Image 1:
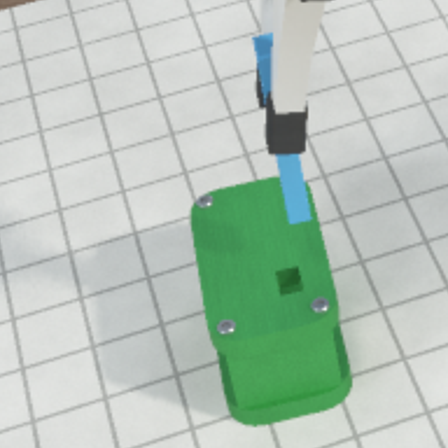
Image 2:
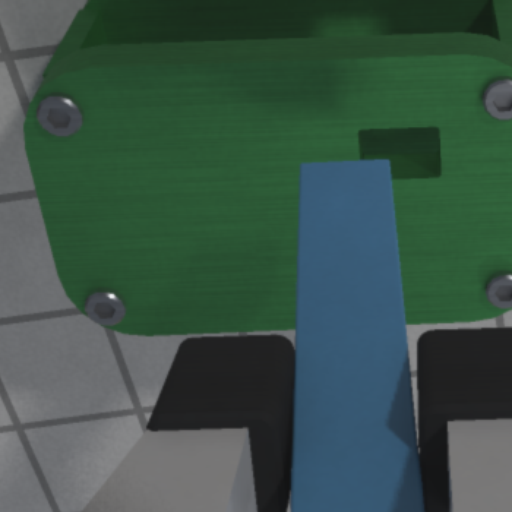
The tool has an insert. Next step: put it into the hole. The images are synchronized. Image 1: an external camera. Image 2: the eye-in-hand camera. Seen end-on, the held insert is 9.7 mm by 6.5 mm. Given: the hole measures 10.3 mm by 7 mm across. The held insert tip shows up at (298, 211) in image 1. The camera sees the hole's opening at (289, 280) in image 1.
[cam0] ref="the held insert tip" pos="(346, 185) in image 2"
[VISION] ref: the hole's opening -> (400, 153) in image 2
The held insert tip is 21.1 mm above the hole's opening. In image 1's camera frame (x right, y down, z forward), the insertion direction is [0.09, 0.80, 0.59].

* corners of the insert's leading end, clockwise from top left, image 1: (286, 203), (305, 199), (310, 220), (290, 224)
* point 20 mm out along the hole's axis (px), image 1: (279, 232)
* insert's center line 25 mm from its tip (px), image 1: (286, 151)
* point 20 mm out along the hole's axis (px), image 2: (400, 231)
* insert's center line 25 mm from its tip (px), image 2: (351, 307)
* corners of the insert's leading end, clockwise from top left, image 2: (303, 163), (385, 159), (388, 206), (308, 210)
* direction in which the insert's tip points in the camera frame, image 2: [-0.10, -0.61, 0.79]
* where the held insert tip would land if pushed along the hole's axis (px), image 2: (351, 106)
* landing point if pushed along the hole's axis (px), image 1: (307, 262)
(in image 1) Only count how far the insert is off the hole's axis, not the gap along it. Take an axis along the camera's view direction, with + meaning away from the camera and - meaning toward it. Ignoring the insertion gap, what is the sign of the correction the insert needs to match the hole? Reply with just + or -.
-
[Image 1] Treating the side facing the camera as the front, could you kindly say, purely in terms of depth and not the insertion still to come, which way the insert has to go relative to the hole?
Toward the front
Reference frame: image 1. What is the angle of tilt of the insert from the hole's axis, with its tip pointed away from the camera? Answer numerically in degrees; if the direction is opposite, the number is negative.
3
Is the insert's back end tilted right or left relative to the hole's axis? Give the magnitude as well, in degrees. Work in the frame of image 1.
0 deg
